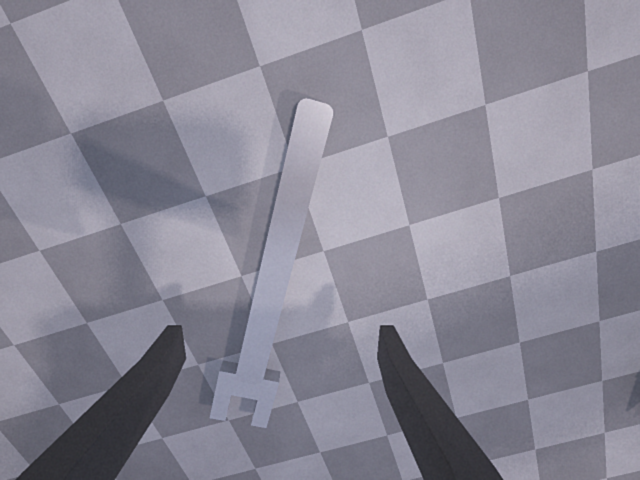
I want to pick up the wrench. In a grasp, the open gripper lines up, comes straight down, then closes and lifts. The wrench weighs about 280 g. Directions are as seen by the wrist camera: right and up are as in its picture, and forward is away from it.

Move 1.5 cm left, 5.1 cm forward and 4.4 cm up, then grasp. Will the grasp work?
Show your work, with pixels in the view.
Open fingertips: (190, 228) and (332, 229)
Their height above the table: 0.7 cm
Way in: clear.
The fingers overlap it by 0.3 cm from their tips.
Width at the pads: 1.8 cm
Once gripped, the pads press on it about 5° from head-on.
Weight: about 280 g
Center of mass: (268, 299), 4.4 cm horizontally from the middle of where it's gripped
The pads can hold that.
Answer: Yes.

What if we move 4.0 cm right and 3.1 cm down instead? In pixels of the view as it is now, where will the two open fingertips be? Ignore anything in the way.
(290, 426) and (482, 424)

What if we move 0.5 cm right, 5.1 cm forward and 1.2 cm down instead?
(229, 338) and (372, 337)
